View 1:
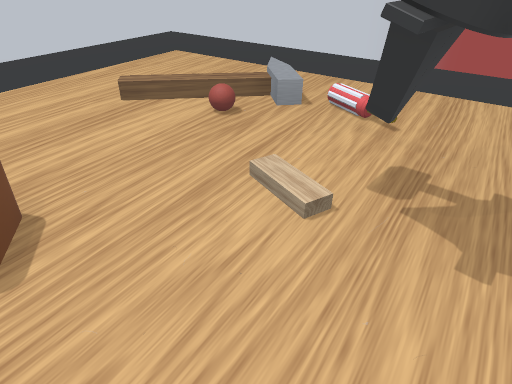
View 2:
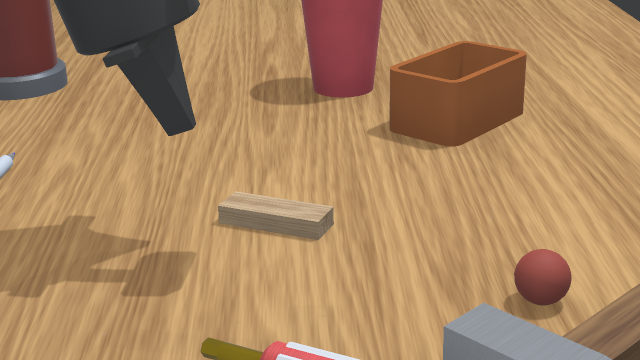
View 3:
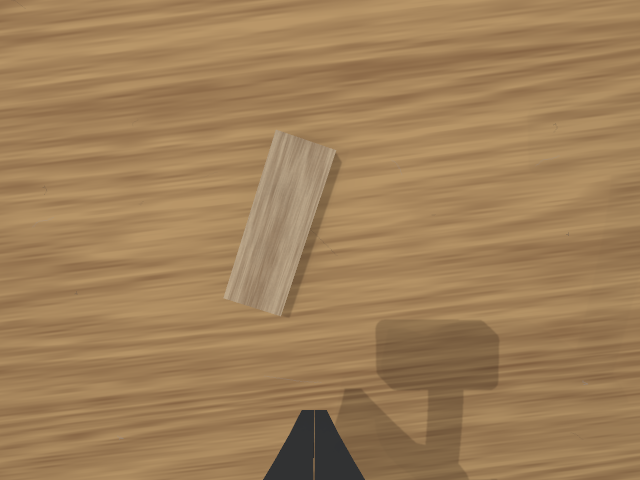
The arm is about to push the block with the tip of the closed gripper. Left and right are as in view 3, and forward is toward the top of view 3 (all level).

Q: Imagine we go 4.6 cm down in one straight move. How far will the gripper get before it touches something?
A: All the way
